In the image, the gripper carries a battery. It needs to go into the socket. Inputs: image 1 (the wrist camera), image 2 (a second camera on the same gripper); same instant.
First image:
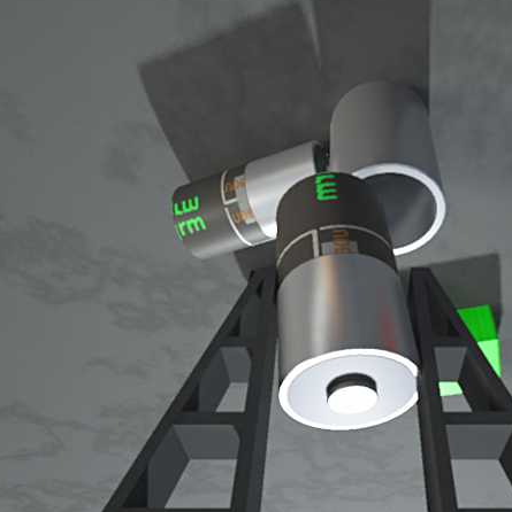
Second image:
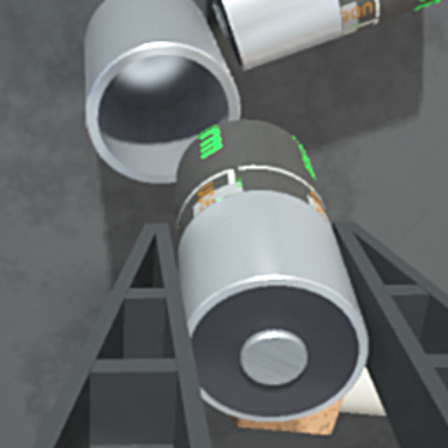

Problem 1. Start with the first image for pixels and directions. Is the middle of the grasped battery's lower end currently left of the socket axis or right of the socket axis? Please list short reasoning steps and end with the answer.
Tip at (330,216), socket at (387,214)
Gap along the axis ≈ 11.1 mm
Pushed straight in, it lands at (330,188)
Its miss has a component of 55.2 px left
Scale that way ≈ 3.84 px/mm
Offset = 55.2 / 3.84 = 14.4 mm
Answer: left
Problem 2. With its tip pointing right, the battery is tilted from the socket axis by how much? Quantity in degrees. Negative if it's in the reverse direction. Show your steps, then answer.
Tip at (330,216)
50 mm back along its center line: (351,394)
If it were straight, that would be at (325,396)
The difference has a component of 26.6 px right
At about 5.6 px/mm, that's 26.6 / 5.6 = 4.8 mm
Its back end leans asin(4.8 / 50) = 6° that way, so its tip points left
Answer: -6
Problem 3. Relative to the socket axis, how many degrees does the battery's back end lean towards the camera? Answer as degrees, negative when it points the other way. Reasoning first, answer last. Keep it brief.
Tip at (330,216)
50 mm back along its center line: (351,394)
If it were straight, that would be at (325,396)
The difference has a component of 0.3 px towards the camera
At about 3.0 px/mm, that's 0.3 / 3.0 = 0.1 mm
Its back end leans asin(0.1 / 50) = 0° that way
Answer: 0
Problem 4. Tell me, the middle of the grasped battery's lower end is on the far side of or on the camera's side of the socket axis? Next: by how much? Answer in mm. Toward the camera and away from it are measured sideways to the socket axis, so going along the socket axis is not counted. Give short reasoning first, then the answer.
The first image: tip at (330,216), socket at (387,214)
The second image: tip at (242,179), socket at (163,117)
Let g be the gap along the axis, d the offset away from the first image's camera, and s the offset to the right in the first image
s ≈ -14.4 mm
In the first image it looks -0.8 mm out along the axis: 0.64 g + 0.77 d + 0.06 s = -0.8
In the second image it looks 15.2 mm out along the axis: 0.42 g - 0.89 d - 0.17 s = 15.2
Solving: g = 11.1 mm, d = -9.1 mm
Answer: 9.1 mm to the camera's side
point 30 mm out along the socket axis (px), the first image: (394,297)
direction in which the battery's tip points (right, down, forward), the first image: [-0.09, -0.73, 0.67]
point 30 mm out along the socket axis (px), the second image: (179,190)
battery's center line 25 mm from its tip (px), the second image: (255,252)
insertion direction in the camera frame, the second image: [-0.03, -0.44, 0.90]
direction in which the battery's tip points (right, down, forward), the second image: [0.07, -0.45, 0.89]
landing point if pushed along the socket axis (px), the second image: (233,153)
